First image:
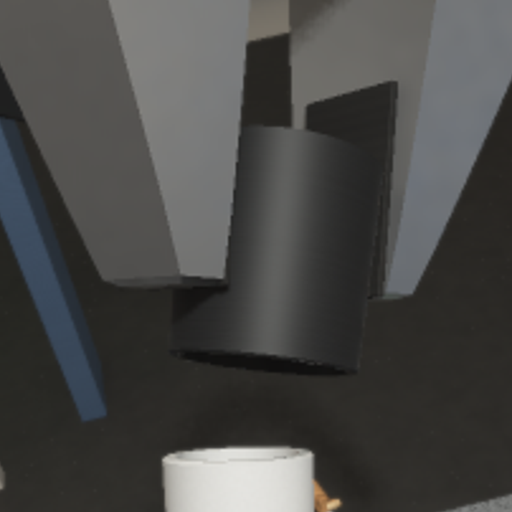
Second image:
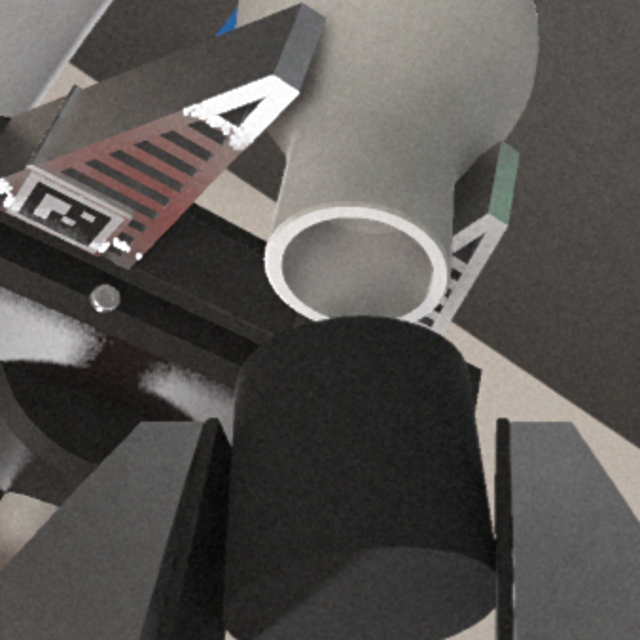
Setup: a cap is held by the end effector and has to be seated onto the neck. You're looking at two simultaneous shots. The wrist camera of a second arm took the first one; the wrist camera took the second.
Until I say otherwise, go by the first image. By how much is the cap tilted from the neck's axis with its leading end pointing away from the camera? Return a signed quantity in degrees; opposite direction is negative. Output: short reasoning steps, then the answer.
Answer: Leading end at [262, 365]
20 mm back along its center line: [277, 223]
If it were straight, that would be at [258, 220]
The difference has a component of 1.7 px farther from the camera
At about 1.46 px/mm, that's 1.7 / 1.46 = 1.2 mm
Its rear end leans asin(1.2 / 20) = 3° that way, so its leading end points closer to the camera
So: -3
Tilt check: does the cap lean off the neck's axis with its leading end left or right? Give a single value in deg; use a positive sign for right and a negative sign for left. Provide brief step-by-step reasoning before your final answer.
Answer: Leading end at [262, 365]
20 mm back along its center line: [277, 223]
If it were straight, that would be at [258, 220]
The difference has a component of 18.8 px right
At about 6.94 px/mm, that's 18.8 / 6.94 = 2.7 mm
Its rear end leans asin(2.7 / 20) = 8° that way, so its leading end points left
So: -8
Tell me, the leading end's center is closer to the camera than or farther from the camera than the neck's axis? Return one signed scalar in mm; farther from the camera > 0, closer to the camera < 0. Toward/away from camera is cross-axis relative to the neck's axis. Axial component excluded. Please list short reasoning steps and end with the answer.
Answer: The first image: leading end at [262, 365], neck at [237, 453]
The second image: leading end at [354, 387], neck at [358, 273]
Let g be the gap along the axis, d the offset away from the first image's camera, and s the offset to the right in the first image
s ≈ 4.3 mm
In the first image it looks 13.0 mm out along the axis: 1.0 g + 0.1 d = 13.0
In the second image it looks 13.9 mm out along the axis: 0.72 g - 0.6 d + 0.35 s = 13.9
Solving: g = 13.5 mm, d = -4.5 mm
So: -4.5
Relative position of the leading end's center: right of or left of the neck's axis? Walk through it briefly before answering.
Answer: Leading end at [262, 365], neck at [237, 453]
Gap along the axis ≈ 13.5 mm
Pushed straight on, it lands at [265, 455]
Its miss has a component of 27.5 px right
Scale that way ≈ 6.38 px/mm
Offset = 27.5 / 6.38 = 4.3 mm
So: right
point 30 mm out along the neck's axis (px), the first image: [230, 253]
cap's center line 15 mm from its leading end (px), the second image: [360, 497]
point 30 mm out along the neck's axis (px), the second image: [329, 478]
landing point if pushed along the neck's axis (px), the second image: [364, 305]
